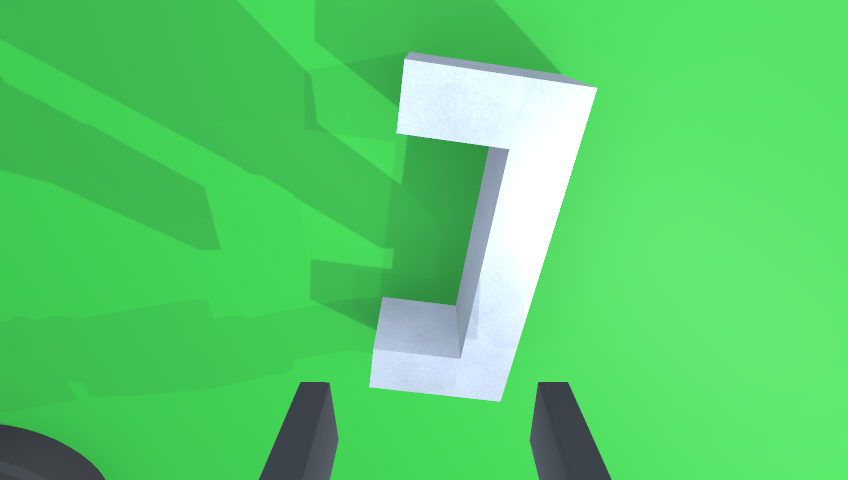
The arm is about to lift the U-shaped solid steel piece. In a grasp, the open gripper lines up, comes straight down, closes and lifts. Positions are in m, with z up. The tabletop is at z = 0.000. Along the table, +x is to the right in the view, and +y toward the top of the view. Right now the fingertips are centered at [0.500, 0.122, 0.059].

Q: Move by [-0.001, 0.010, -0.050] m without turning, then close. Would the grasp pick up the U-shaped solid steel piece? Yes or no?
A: No

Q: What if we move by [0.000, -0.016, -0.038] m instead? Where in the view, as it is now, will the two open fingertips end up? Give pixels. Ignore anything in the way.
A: [357, 361] and [507, 360]

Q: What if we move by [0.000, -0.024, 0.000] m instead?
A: [341, 465] and [524, 466]
